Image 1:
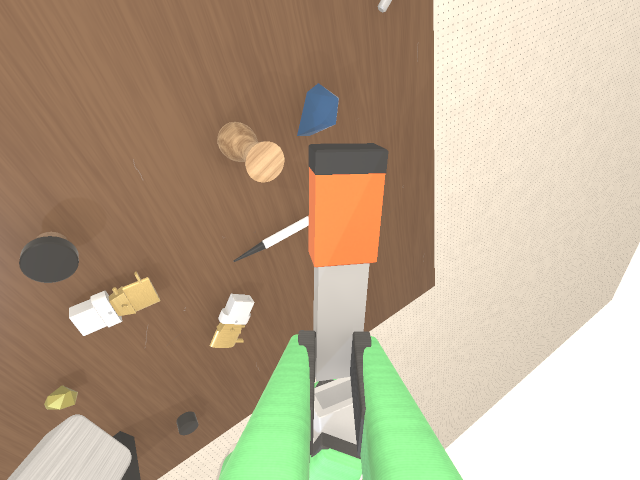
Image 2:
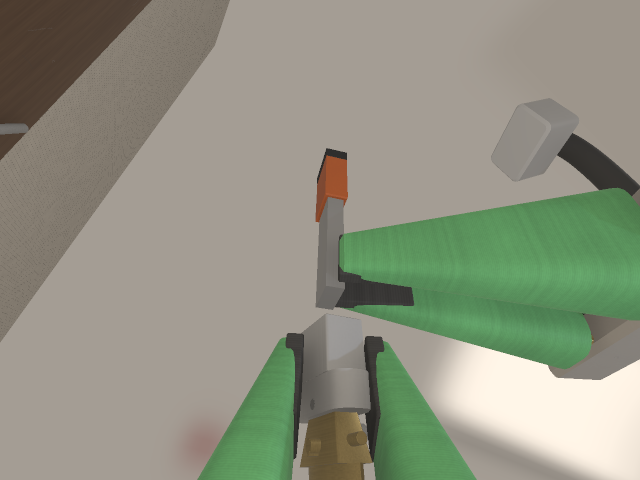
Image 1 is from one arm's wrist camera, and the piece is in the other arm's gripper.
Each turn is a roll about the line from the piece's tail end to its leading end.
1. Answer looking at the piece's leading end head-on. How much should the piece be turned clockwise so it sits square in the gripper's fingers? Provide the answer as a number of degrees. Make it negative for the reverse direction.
+25
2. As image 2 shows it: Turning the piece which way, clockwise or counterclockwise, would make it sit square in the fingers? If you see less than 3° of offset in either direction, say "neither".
counterclockwise
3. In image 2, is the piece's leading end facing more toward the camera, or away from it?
away
